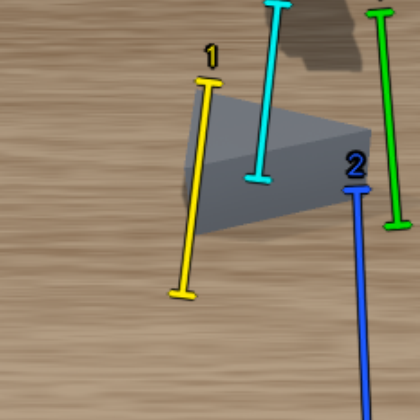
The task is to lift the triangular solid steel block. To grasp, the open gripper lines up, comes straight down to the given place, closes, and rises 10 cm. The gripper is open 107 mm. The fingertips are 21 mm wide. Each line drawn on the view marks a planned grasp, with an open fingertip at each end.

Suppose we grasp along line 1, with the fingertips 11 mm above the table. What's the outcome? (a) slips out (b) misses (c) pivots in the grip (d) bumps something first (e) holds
e
